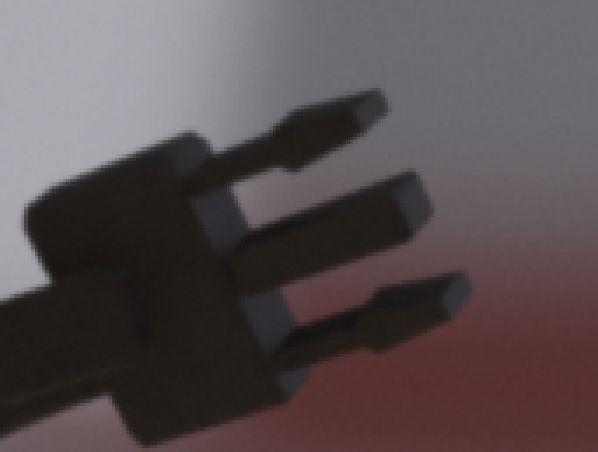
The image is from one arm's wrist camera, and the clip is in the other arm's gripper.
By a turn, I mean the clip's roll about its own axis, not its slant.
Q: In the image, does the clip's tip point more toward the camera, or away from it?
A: Toward
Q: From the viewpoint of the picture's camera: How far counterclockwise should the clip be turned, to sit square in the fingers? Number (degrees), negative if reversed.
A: -22.2
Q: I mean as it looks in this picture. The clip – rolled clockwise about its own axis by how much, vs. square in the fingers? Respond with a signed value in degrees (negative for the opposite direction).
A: -22.2
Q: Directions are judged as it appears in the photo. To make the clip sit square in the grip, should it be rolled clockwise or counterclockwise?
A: Clockwise
